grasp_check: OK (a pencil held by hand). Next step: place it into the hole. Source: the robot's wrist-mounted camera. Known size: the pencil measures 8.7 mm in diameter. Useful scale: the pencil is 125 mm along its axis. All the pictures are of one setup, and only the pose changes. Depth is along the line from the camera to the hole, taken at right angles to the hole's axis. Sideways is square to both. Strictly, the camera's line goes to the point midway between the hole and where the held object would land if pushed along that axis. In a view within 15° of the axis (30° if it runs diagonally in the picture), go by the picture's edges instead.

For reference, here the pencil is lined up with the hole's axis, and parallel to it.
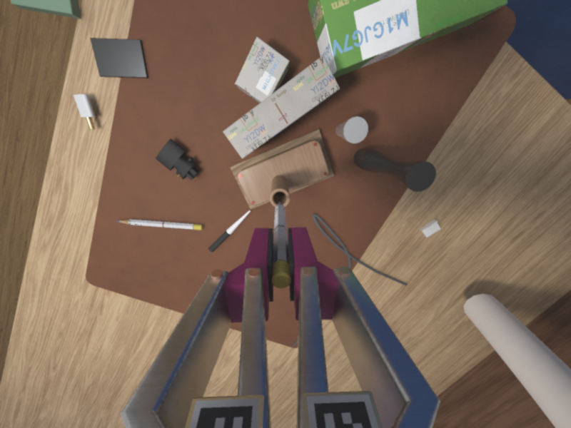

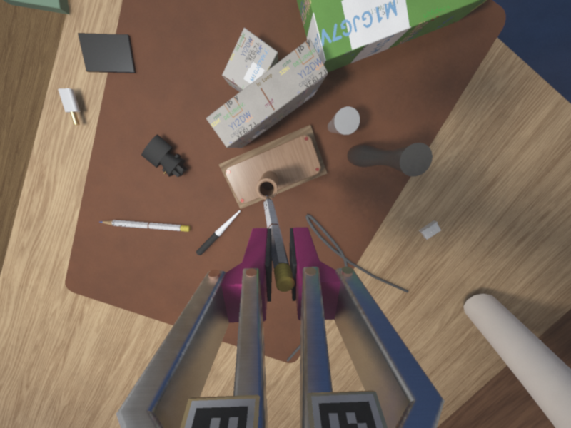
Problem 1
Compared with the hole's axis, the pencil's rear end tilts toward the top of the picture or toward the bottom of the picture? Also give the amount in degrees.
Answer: 8 degrees down

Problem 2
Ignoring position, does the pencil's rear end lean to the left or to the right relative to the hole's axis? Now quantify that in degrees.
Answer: 6 degrees right

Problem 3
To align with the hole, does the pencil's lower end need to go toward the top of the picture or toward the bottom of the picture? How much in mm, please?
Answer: 6.0 mm up

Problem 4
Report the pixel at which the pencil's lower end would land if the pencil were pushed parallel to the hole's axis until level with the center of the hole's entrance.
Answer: (267, 195)

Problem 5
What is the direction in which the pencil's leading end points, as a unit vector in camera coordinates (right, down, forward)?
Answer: [-0.14, -0.44, 0.89]

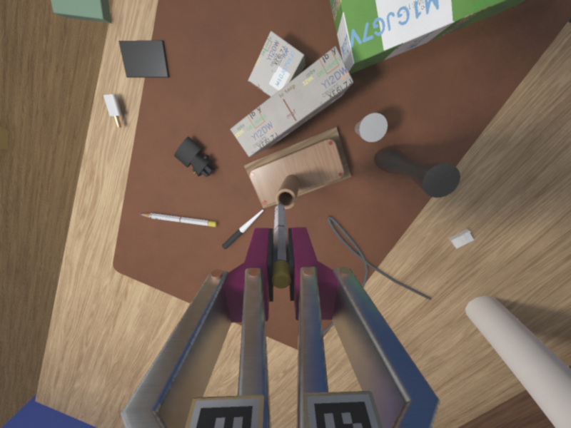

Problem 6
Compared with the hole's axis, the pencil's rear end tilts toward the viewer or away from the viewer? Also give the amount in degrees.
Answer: 3 degrees toward

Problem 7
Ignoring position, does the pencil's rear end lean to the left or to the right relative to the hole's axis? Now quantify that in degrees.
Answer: 7 degrees right

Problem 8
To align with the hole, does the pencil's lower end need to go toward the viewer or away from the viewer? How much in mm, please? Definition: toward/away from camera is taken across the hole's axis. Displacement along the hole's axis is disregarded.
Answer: 3.9 mm toward

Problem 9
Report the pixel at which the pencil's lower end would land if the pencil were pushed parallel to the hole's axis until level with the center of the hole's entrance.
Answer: (280, 201)

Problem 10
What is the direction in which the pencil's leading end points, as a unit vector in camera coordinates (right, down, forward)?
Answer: [-0.03, -0.38, 0.93]

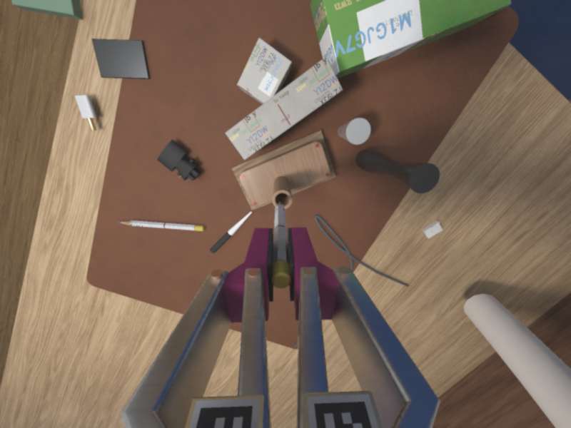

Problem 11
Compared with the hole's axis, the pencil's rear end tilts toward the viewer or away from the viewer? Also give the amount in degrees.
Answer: 0 degrees

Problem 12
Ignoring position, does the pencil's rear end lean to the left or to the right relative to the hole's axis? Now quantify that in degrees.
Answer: 0 degrees

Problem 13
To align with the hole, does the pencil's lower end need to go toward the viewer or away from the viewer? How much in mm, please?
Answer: 1.2 mm away

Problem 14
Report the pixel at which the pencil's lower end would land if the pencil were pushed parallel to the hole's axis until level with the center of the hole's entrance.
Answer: (279, 198)

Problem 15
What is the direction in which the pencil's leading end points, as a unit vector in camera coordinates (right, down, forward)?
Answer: [-0.03, -0.38, 0.93]

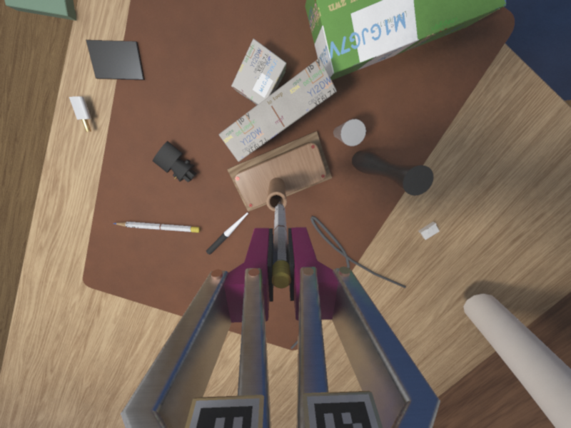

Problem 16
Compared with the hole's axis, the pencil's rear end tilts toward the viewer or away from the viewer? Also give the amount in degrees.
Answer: 0 degrees

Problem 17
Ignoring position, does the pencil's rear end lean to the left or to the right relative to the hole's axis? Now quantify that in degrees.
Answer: 0 degrees

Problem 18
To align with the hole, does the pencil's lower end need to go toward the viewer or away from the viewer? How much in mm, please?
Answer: 2.6 mm away

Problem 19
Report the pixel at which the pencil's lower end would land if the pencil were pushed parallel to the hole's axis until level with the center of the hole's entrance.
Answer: (279, 199)

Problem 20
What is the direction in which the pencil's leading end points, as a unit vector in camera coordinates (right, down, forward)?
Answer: [-0.03, -0.38, 0.93]

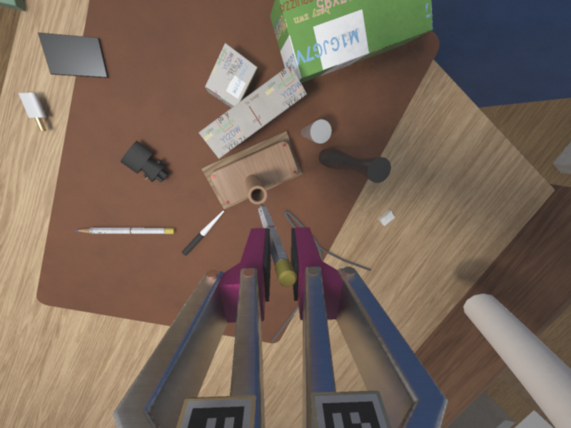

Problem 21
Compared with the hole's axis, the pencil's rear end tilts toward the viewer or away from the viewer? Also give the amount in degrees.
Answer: 0 degrees

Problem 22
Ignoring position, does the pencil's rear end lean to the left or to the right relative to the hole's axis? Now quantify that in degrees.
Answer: 0 degrees

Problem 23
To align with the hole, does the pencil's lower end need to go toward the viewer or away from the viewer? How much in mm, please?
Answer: 0.8 mm toward

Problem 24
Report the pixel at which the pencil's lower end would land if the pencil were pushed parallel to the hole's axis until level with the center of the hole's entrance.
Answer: (257, 196)

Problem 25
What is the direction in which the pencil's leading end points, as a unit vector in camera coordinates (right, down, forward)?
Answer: [-0.20, -0.36, 0.91]
